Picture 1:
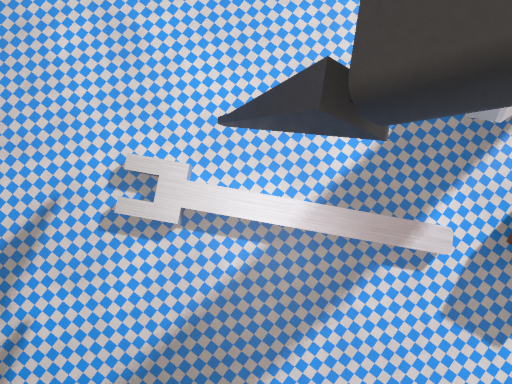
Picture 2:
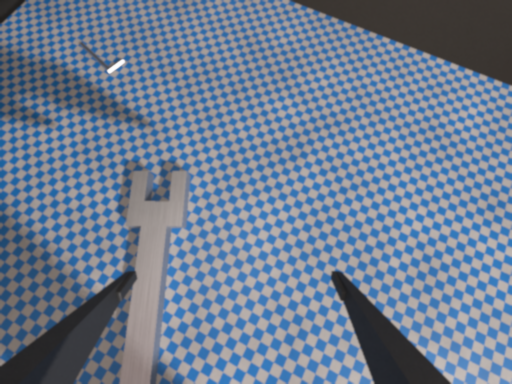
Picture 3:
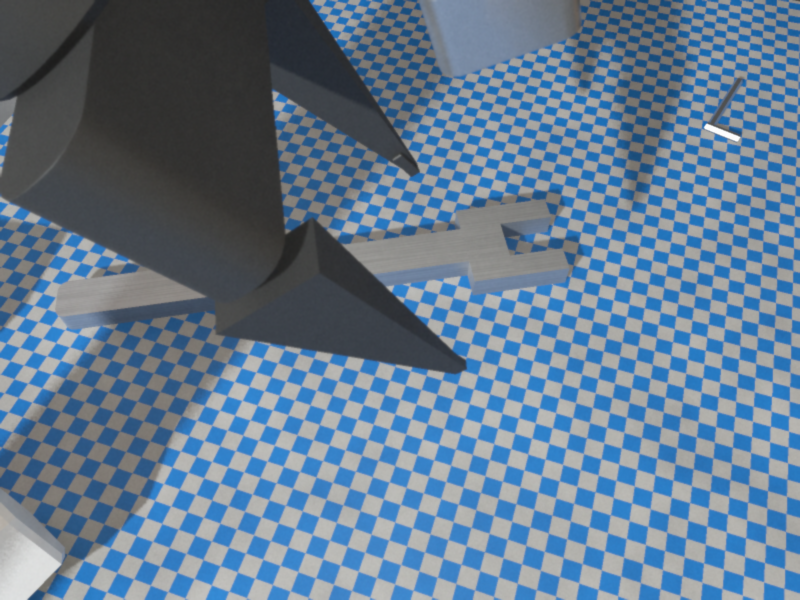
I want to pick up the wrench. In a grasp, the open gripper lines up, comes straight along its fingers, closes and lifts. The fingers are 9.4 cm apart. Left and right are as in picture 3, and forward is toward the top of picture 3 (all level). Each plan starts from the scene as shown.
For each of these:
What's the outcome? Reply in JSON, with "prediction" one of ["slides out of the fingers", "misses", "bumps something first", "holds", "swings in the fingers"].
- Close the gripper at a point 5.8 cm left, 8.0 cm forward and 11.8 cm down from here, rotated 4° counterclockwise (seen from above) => {"prediction": "holds"}
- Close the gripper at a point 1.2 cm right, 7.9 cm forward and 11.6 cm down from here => {"prediction": "swings in the fingers"}
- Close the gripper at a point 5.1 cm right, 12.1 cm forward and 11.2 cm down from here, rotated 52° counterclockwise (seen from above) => {"prediction": "slides out of the fingers"}
